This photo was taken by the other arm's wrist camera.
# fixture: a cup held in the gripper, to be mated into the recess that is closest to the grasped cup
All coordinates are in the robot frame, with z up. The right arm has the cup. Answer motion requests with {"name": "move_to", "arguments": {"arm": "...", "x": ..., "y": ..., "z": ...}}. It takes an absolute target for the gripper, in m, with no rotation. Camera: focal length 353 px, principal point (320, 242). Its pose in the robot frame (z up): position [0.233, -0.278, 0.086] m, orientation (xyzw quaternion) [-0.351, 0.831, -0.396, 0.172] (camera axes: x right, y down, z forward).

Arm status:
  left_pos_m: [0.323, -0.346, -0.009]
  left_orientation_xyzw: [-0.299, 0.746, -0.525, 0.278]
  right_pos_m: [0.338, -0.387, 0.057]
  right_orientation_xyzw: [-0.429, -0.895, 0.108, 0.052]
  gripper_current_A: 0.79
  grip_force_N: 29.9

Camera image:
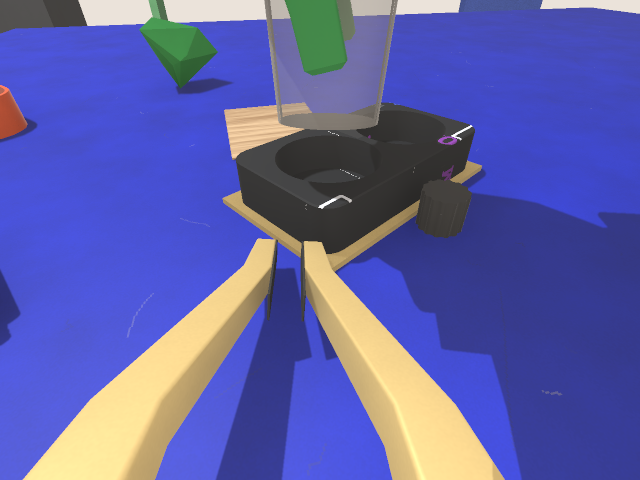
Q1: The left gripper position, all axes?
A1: [0.323, -0.346, -0.009]
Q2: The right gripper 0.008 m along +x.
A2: {"name": "move_to", "arguments": {"arm": "right", "x": 0.346, "y": -0.387, "z": 0.057}}
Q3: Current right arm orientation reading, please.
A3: [-0.429, -0.895, 0.108, 0.052]
